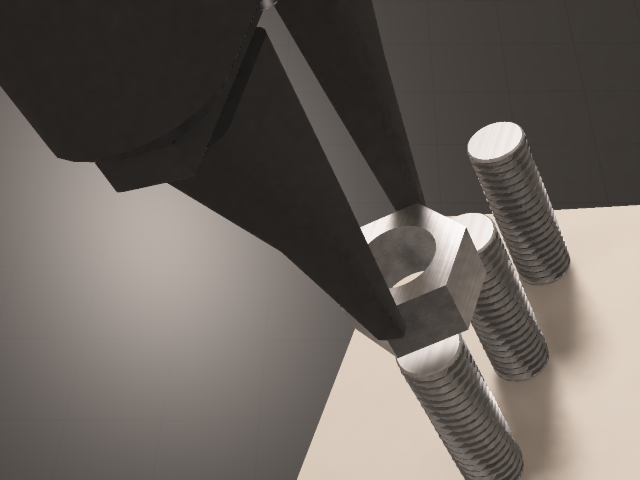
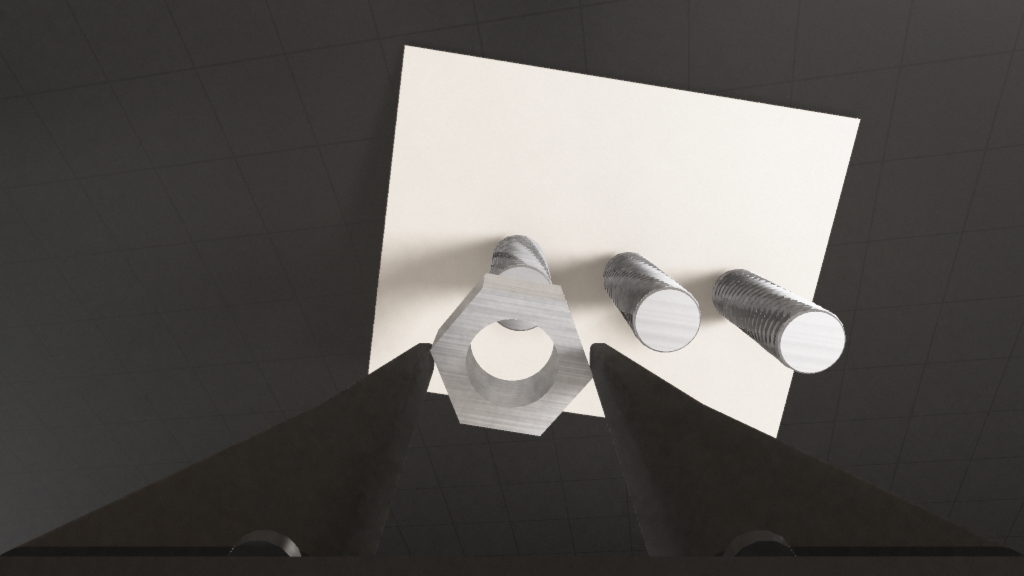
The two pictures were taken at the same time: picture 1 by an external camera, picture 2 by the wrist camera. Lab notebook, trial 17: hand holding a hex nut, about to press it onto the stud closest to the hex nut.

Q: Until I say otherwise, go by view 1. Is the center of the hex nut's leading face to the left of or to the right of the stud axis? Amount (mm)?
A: 3.2 mm right
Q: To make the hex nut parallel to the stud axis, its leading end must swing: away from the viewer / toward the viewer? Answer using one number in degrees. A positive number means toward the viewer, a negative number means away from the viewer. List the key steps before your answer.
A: Leading end at (419, 300)
10 mm back along its center line: (402, 268)
If it were straight, that would be at (402, 268)
The difference has a component of 0.0 px away from the viewer
At about 3.36 px/mm, that's 0.0 / 3.36 = 0.0 mm
Its back end leans asin(0.0 / 10) = 0° that way
So: 0
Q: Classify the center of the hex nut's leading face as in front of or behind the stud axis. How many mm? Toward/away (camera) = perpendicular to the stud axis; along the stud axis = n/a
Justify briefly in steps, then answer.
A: View 1: leading end at (419, 300), stud at (427, 346)
View 2: leading end at (512, 341), stud at (520, 298)
Let g be the gap along the axis, d the offset away from view 1's camera, and s the offset to the right in view 1
s ≈ 3.2 mm
In view 1 it looks 8.9 mm out along the axis: 0.69 g + 0.72 d - 0.01 s = 8.9
In view 2 it looks -2.1 mm across the axis (right is positive): 0.9 d + 0.43 s = -2.1
Solving: g = 17.0 mm, d = -3.9 mm
So: 3.9 mm in front
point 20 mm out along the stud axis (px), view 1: (394, 287)
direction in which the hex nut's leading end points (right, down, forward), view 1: [0.41, 0.68, 0.61]
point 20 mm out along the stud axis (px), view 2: (521, 322)
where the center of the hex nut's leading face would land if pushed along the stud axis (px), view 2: (512, 318)
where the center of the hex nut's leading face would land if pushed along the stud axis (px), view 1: (446, 351)
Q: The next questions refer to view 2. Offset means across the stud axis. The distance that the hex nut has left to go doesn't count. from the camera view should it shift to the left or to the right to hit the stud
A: to the right
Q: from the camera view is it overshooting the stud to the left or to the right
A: to the left
